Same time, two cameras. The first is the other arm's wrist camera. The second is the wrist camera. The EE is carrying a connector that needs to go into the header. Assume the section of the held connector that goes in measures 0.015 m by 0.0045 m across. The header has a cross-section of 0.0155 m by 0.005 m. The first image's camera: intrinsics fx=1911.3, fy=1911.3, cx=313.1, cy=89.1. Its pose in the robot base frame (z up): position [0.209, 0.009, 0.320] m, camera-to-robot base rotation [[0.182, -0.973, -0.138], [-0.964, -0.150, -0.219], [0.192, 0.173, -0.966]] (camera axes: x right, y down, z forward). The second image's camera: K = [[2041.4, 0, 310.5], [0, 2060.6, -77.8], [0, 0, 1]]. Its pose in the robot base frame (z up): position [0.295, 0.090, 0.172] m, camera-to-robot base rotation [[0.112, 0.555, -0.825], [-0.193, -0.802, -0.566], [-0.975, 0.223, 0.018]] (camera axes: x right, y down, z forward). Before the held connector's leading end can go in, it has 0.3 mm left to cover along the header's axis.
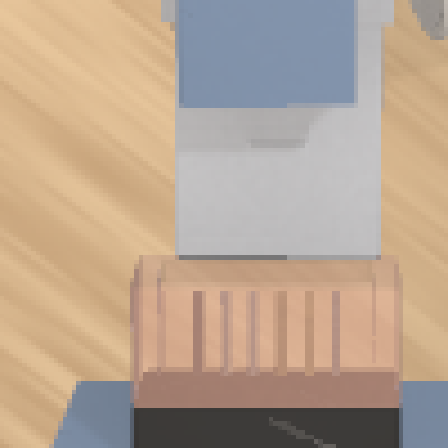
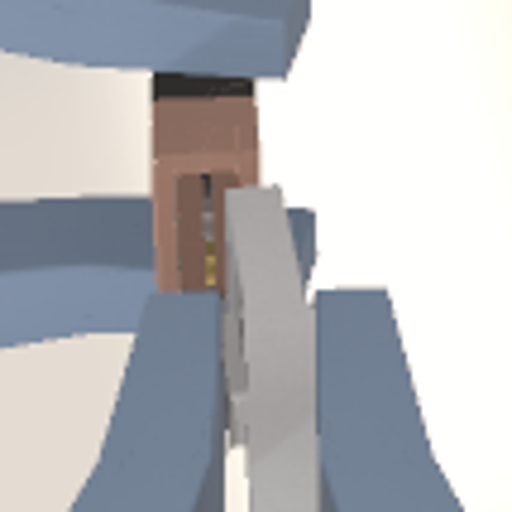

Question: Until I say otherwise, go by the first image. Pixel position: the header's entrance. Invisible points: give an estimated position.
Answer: (267, 271)
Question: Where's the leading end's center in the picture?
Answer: (278, 253)
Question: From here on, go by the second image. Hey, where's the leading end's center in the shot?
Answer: (255, 267)
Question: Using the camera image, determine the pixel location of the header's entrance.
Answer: (209, 259)
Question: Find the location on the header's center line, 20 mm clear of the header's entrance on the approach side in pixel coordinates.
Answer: (213, 418)
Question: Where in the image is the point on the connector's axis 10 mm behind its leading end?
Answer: (269, 342)
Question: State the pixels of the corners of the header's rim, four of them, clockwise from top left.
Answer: (173, 174), (238, 171), (244, 341), (182, 344)
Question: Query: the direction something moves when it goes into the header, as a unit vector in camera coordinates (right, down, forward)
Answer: [-0.06, -0.40, 0.92]
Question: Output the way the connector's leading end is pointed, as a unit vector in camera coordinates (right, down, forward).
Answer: [-0.13, -0.40, 0.91]
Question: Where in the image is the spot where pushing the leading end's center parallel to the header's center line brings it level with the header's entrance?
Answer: (255, 265)
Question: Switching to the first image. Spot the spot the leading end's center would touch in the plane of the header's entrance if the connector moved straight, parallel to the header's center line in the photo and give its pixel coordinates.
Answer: (278, 257)
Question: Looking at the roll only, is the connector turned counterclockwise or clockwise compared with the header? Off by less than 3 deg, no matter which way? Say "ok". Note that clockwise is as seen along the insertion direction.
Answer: ok
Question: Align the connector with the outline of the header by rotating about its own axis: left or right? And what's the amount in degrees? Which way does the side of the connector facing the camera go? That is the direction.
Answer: 0 deg
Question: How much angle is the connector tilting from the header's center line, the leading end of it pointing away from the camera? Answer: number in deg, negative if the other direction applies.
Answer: -4
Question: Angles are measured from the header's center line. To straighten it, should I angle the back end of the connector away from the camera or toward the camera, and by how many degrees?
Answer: Toward the camera, 4 degrees
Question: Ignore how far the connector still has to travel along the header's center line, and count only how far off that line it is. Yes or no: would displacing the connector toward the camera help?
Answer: Yes
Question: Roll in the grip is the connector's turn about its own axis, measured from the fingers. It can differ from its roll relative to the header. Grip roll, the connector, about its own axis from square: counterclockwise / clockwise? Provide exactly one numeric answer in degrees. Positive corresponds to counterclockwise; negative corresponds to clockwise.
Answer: 0
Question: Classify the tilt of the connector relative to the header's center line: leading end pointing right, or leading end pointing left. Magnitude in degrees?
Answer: 0 deg
